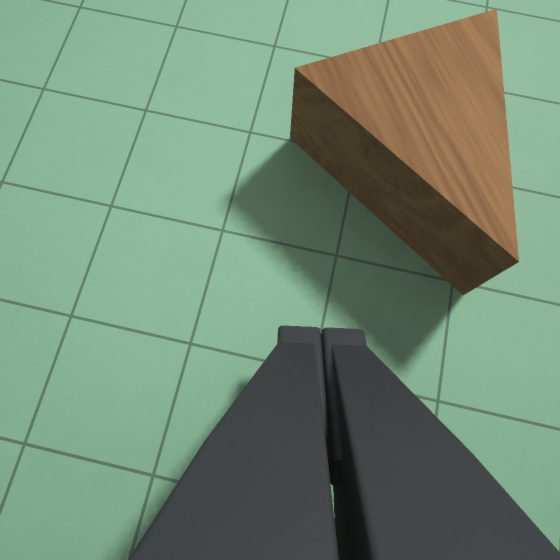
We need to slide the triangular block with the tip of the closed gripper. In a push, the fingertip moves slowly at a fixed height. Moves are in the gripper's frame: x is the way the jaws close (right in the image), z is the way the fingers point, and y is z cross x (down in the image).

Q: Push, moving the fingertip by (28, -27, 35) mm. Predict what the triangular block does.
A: It slides, and turns counterclockwise by about 35° (seen from above).

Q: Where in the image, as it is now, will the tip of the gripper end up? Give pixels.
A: (435, 164)

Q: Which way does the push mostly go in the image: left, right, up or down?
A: up

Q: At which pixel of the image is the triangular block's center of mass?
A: (415, 140)

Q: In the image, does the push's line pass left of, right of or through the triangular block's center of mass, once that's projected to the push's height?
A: Right of it
